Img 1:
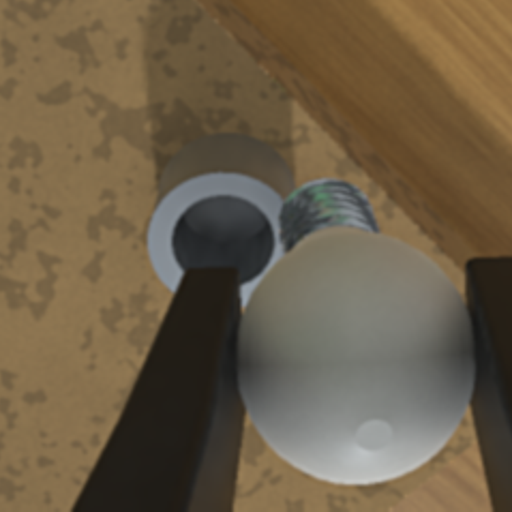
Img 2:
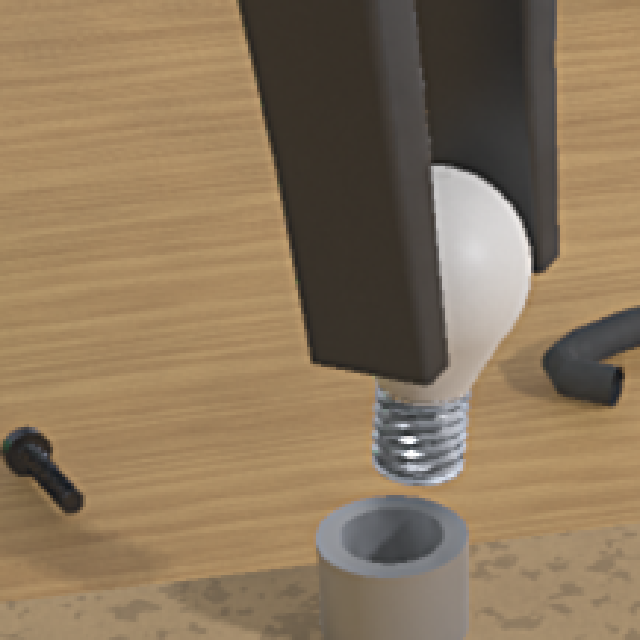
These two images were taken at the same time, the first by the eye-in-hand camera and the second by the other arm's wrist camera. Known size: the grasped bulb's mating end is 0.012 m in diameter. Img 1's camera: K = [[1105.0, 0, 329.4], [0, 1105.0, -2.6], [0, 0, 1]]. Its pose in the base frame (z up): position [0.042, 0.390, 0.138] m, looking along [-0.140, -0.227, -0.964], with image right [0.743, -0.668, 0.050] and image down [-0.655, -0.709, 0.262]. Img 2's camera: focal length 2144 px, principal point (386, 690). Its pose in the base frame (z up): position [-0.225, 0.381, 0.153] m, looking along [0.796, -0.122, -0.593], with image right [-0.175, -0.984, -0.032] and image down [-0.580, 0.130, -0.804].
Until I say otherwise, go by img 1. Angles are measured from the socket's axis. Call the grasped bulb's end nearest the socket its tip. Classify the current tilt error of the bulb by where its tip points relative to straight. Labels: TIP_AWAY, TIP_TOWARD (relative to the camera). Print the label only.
TIP_TOWARD
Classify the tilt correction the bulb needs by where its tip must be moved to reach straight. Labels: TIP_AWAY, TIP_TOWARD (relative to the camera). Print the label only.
TIP_AWAY
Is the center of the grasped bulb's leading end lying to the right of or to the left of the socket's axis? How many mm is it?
12.5 mm right
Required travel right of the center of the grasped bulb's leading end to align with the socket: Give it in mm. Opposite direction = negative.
-12.5
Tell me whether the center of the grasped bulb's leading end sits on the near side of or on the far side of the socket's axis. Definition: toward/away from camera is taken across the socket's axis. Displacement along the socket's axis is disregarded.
Near side
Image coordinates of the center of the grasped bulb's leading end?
(325, 218)
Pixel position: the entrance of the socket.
(223, 242)
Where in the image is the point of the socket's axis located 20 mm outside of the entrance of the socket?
(215, 331)
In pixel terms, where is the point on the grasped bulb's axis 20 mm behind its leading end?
(347, 315)
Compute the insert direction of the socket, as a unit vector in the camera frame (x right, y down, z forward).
[-0.05, -0.26, 0.96]
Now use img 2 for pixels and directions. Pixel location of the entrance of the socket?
(391, 535)
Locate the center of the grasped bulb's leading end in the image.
(417, 465)
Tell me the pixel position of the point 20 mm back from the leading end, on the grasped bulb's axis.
(427, 318)
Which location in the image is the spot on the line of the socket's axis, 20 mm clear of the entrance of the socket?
(386, 388)
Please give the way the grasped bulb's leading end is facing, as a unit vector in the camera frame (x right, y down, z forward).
[-0.05, 0.82, 0.57]
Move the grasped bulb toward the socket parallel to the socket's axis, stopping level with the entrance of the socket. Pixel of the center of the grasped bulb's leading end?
(417, 480)
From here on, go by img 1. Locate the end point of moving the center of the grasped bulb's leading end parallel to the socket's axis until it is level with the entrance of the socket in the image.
(324, 210)
